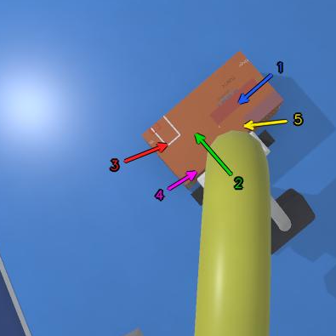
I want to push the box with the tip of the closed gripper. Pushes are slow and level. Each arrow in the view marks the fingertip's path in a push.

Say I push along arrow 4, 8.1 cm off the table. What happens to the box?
It slides, and turns counterclockwise by about 10° (seen from above).
